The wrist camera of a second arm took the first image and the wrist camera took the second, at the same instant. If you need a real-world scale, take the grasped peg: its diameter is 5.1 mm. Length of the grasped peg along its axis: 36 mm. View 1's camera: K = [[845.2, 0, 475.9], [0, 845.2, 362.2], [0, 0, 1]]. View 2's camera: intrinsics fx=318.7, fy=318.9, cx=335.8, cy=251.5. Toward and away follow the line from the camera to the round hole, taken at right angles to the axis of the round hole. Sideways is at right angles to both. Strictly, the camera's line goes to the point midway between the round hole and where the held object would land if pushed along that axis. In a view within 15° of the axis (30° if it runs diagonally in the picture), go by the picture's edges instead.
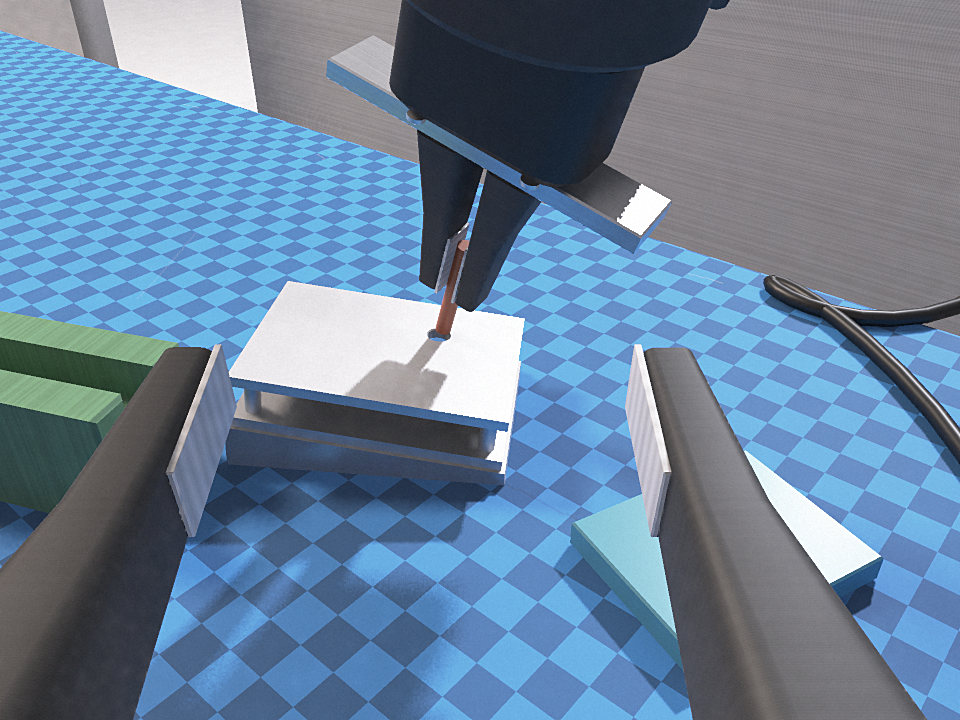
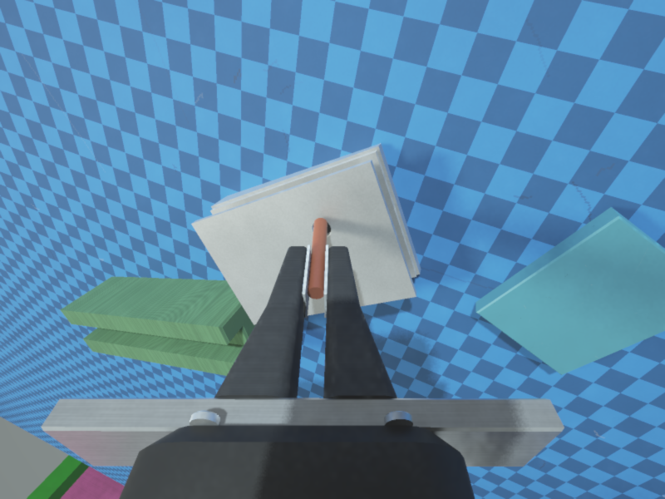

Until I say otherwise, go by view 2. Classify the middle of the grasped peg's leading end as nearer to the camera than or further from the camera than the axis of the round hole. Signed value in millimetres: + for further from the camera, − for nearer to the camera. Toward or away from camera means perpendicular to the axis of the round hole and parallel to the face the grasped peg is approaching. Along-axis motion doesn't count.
-2
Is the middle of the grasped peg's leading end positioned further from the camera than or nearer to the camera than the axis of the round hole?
nearer
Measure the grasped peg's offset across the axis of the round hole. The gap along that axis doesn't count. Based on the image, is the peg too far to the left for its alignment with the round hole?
Yes
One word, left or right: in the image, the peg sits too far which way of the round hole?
left
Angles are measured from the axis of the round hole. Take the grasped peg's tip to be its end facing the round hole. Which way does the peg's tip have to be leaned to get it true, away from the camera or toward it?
Away
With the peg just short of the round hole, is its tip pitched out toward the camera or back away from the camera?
Out toward the camera
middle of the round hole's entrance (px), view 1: (438, 334)
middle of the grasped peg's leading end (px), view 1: (443, 328)
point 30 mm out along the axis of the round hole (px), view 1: (447, 251)
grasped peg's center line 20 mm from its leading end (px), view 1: (455, 285)
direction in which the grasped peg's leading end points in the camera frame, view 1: [-0.21, 0.64, 0.74]
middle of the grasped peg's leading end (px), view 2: (320, 223)
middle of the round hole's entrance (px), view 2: (321, 229)
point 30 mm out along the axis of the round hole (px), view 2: (296, 270)
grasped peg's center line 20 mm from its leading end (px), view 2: (318, 257)
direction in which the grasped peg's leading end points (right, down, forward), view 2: [0.00, -0.64, 0.77]
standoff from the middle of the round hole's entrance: 1 mm
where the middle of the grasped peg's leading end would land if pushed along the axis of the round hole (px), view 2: (321, 222)
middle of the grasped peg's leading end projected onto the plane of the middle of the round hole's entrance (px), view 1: (443, 331)
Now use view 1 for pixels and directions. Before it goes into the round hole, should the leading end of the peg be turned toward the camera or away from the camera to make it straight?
toward
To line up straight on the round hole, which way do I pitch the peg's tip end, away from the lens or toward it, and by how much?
Toward the lens, 14.5°
